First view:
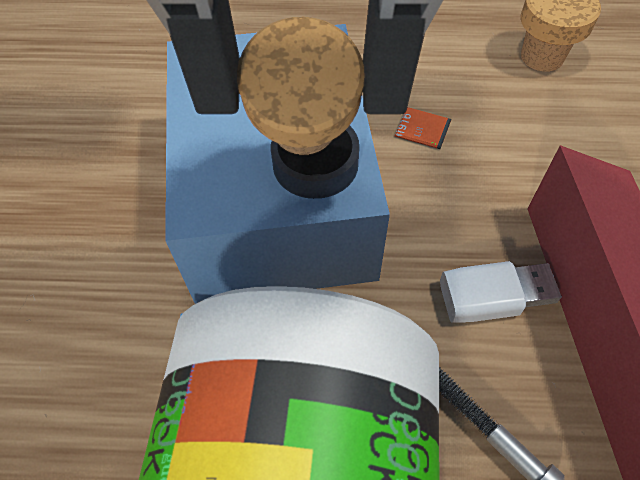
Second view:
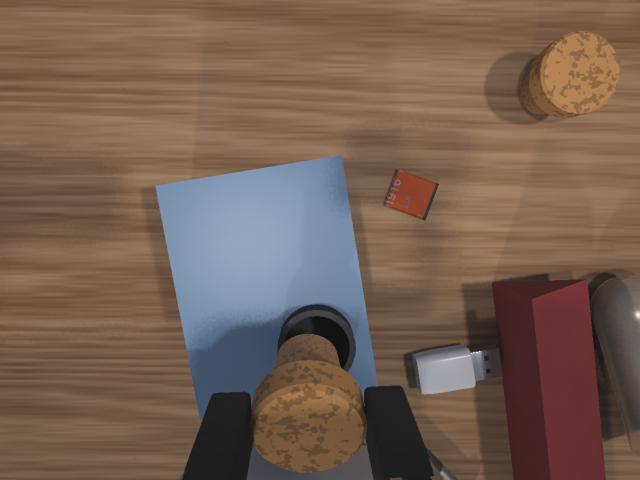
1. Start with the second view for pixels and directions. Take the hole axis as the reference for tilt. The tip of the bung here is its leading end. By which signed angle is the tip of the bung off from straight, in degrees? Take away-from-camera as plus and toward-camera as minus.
-19°

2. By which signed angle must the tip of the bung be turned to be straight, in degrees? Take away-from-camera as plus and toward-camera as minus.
+19°

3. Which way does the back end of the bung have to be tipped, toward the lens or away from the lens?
Toward the lens

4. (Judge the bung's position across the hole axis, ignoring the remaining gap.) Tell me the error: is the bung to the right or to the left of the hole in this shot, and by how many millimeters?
To the left, 2.6 millimeters

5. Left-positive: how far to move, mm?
-2.6 mm

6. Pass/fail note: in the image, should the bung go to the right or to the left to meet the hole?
To the right

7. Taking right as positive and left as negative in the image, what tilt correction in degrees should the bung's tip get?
2°
